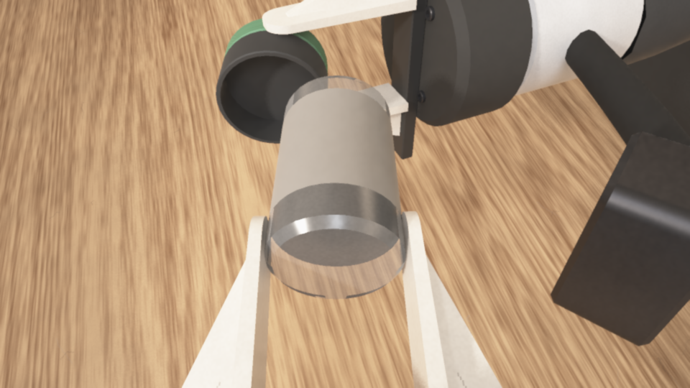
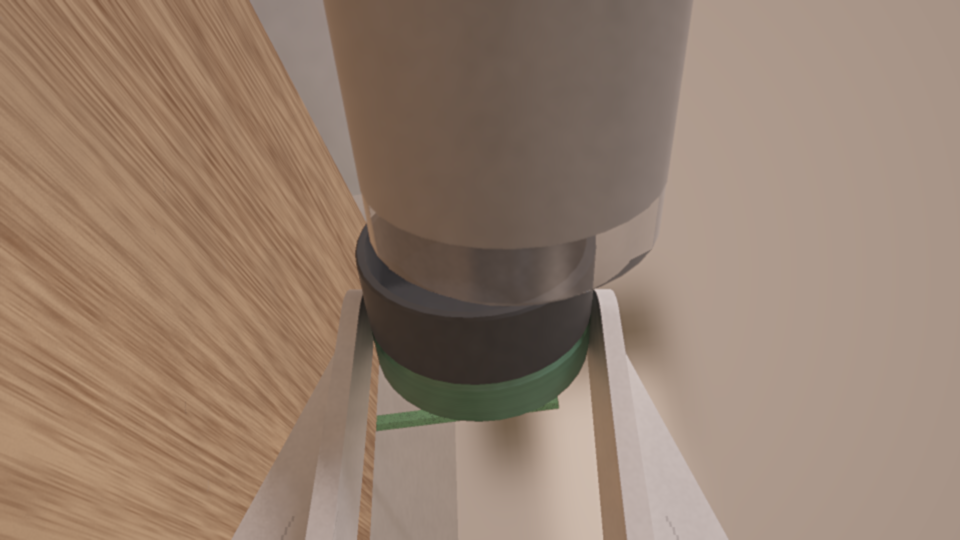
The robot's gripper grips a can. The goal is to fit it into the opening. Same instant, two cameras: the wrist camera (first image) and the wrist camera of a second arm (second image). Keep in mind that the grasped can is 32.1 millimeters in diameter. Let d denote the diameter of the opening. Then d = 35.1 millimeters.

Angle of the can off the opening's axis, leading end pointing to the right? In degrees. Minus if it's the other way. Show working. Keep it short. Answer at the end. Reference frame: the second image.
Leading end at x=512, y=225
20 mm back along its center line: x=508, y=47
If it were straight, that would be at x=508, y=50
The difference has a component of 0.3 px to the right
At about 10.66 px/mm, that's 0.3 / 10.66 = 0.0 mm
Its back end leans asin(0.0 / 20) = 0° that way
Answer: 0
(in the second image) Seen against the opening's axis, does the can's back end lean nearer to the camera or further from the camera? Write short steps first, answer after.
If it were straight, the can would be seen about 55° from end-on
It's seen about 57° from end-on
Its back end leans 57 - 55 = 2° further from the camera, so its leading end points nearer to the camera
Answer: Further
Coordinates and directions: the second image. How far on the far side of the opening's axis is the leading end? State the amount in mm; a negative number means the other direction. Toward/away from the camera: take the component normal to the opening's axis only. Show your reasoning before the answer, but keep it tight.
The second image: leading end at x=512, y=225, opening at x=474, y=235
The first image: leading end at x=337, y=117, opening at x=272, y=102
Let g be the gap along the axis, d the offset away from the second image's camera, and s the offset to the right in the second image
s ≈ 5.1 mm
In the second image it looks 0.8 mm out along the axis: 0.81 g + 0.59 d - 0.02 s = 0.8
In the first image it looks 20.0 mm across the axis (right is positive): -0.97 d - 0.26 s = 20.0
Solving: g = 17.1 mm, d = -22.0 mm
Answer: -22.0
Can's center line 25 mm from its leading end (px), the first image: x=336, y=174
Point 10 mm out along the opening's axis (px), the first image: x=270, y=120
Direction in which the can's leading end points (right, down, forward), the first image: [0.00, -0.73, 0.68]
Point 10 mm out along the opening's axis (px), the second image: x=470, y=181
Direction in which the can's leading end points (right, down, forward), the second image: [0.05, 0.79, 0.60]
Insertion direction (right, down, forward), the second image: [0.06, 0.77, 0.63]
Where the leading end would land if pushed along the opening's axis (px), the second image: x=515, y=333
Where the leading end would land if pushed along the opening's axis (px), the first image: x=336, y=85
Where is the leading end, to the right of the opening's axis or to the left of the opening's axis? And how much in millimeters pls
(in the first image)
21.1 mm right
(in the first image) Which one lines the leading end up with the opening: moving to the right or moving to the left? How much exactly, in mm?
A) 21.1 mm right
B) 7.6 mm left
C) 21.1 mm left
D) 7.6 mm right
C
